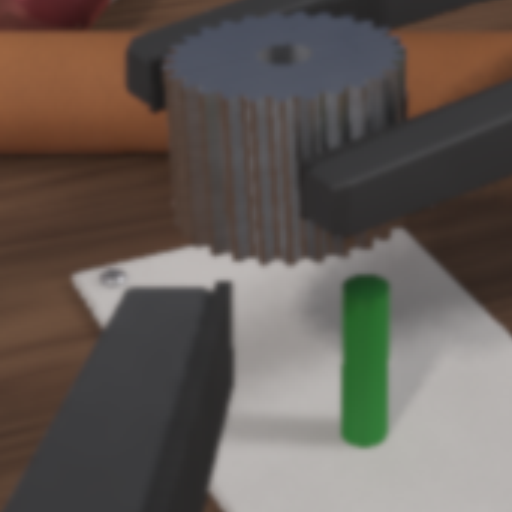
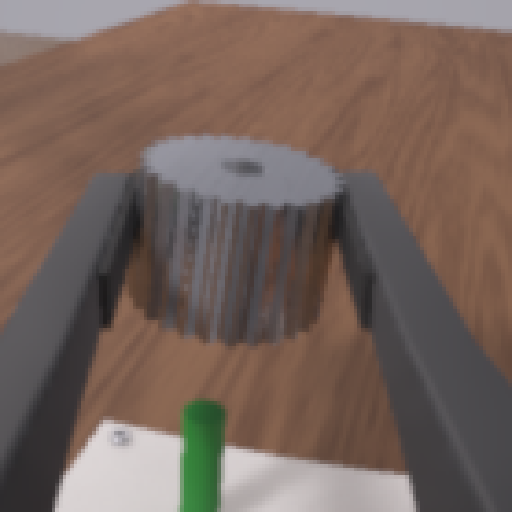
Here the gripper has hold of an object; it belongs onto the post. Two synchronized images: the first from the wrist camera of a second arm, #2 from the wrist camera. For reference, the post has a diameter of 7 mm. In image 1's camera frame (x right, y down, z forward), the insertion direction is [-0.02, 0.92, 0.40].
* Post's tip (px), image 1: [366, 286]
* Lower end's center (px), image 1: [293, 211]
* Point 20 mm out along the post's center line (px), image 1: [367, 163]
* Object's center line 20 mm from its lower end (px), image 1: [286, 76]
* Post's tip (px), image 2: [204, 411]
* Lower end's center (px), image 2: [224, 296]
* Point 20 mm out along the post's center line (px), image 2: [210, 305]
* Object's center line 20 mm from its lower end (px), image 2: [240, 186]
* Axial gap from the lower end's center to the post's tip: 15.6 mm
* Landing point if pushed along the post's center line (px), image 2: [219, 374]
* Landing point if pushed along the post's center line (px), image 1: [293, 307]
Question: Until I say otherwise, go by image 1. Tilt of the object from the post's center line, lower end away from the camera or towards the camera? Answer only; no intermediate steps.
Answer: Towards
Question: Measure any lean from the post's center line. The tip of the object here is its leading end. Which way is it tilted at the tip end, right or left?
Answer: right
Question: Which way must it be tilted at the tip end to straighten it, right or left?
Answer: left
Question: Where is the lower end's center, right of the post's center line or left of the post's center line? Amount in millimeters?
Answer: Left, 10.2 mm
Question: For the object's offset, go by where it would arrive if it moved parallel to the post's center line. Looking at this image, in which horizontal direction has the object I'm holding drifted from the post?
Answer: To the left.
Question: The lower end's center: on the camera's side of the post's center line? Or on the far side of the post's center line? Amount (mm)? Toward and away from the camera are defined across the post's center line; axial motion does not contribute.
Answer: Camera's side, 5.6 mm
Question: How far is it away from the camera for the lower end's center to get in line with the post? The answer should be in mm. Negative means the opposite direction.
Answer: 5.6
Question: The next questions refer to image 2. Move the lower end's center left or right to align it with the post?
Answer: Left
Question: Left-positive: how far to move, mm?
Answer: 2.1 mm
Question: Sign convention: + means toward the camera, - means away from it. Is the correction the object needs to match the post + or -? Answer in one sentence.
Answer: The correction is +.
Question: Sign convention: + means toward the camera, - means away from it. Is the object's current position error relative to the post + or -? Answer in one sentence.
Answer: The error is -.
